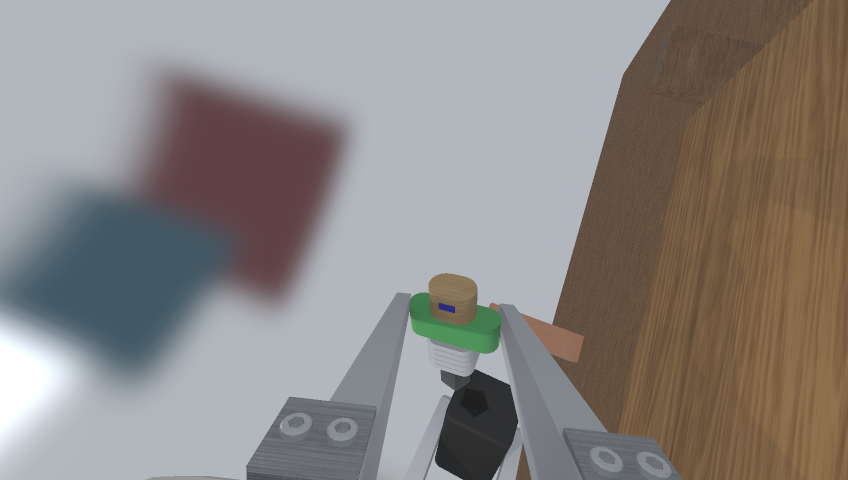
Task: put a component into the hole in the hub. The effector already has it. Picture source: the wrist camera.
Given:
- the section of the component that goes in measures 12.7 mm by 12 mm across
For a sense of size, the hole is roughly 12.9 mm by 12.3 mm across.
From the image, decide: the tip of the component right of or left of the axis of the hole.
Left
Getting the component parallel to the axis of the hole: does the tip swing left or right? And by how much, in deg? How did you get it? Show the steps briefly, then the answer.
Tip at (455, 380)
50 mm back along its center line: (453, 302)
If it were straight, that would be at (472, 311)
The difference has a component of 21.6 px left
At about 2.72 px/mm, that's 21.6 / 2.72 = 7.9 mm
Its back end leans asin(7.9 / 50) = 9° that way, so its tip points right
=> Left, 9°
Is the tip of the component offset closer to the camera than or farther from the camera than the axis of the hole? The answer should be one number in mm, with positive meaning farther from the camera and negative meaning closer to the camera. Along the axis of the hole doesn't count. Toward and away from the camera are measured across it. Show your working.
Tip at (455, 380), hole at (474, 400)
Gap along the axis ≈ 0.9 mm
Pushed straight in, it lands at (455, 381)
Its miss has a component of 11.0 px farther from the camera
Scale that way ≈ 2.09 px/mm
Offset = 11.0 / 2.09 = 5.3 mm
=> 5.3
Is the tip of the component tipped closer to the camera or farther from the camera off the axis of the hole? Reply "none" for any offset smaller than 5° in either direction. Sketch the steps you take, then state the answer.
Tip at (455, 380)
50 mm back along its center line: (453, 302)
If it were straight, that would be at (472, 311)
The difference has a component of 3.4 px farther from the camera
At about 2.1 px/mm, that's 3.4 / 2.1 = 1.6 mm
Its back end leans asin(1.6 / 50) = 2° that way, so its tip points closer to the camera
=> none
